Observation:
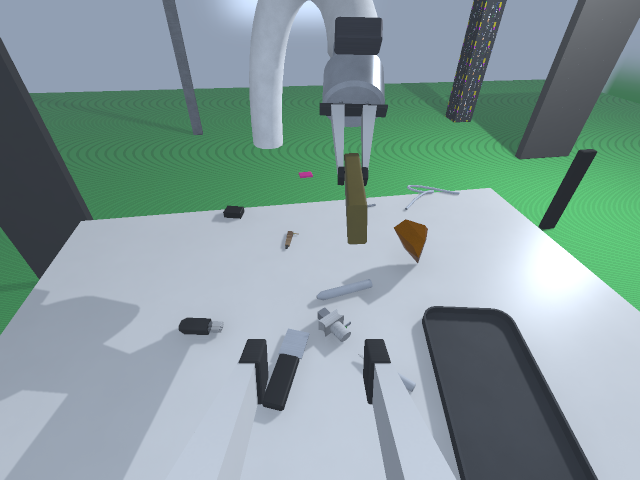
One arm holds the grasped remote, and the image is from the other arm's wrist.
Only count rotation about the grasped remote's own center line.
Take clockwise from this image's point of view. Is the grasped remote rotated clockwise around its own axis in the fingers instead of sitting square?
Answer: no

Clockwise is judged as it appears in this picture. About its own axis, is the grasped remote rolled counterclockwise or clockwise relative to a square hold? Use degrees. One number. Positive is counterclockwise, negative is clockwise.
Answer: 4
